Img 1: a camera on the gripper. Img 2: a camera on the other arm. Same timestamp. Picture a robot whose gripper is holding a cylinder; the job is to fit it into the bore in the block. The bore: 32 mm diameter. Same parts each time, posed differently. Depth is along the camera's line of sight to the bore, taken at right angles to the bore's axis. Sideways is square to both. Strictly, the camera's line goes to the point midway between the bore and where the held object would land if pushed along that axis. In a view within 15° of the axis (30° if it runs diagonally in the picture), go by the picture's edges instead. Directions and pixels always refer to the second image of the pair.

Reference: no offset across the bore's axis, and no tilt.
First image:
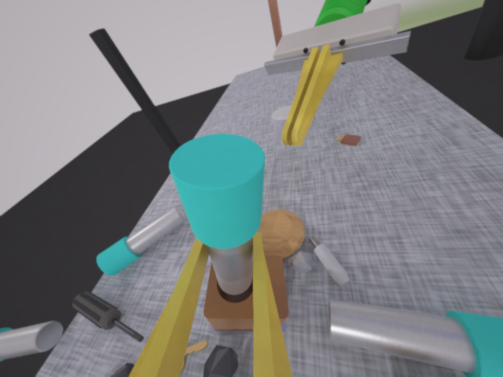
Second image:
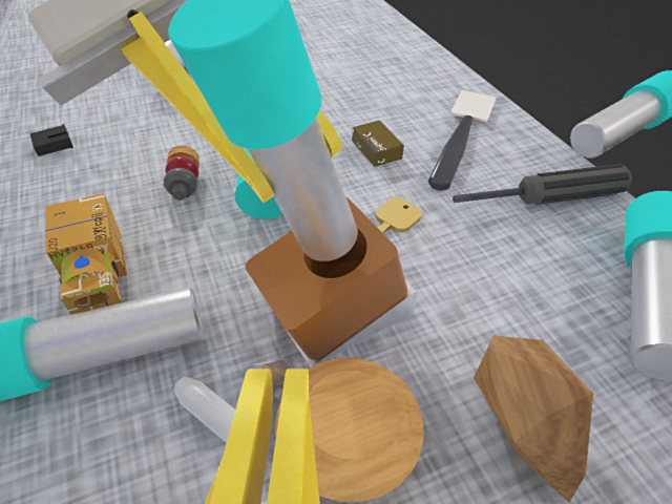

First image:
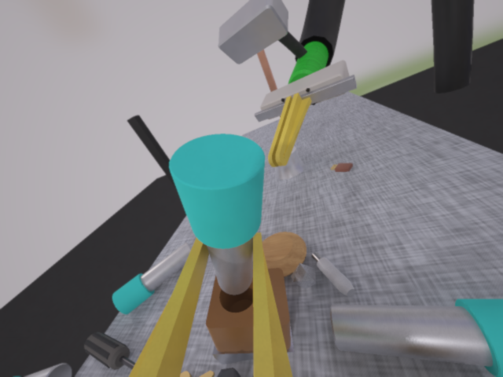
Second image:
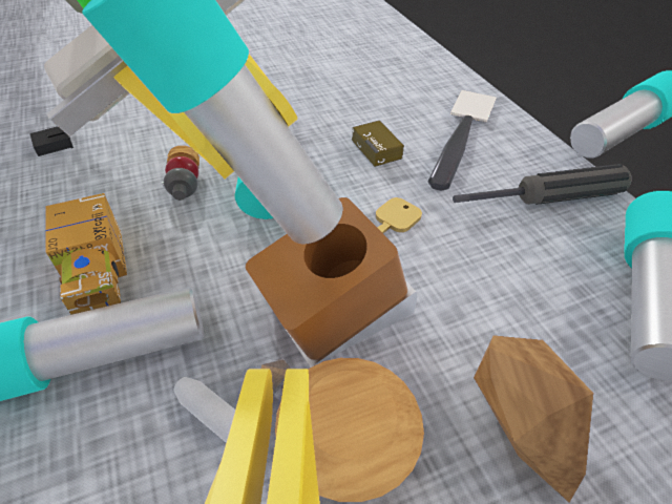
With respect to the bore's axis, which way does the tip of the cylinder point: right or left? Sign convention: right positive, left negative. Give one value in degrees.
10
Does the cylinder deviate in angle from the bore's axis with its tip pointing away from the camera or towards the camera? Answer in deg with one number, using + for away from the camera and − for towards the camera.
-14
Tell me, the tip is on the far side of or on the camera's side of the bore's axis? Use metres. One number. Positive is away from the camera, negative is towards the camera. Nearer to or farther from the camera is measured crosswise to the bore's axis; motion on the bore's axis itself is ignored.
0.0008
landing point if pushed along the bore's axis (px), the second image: (330, 250)
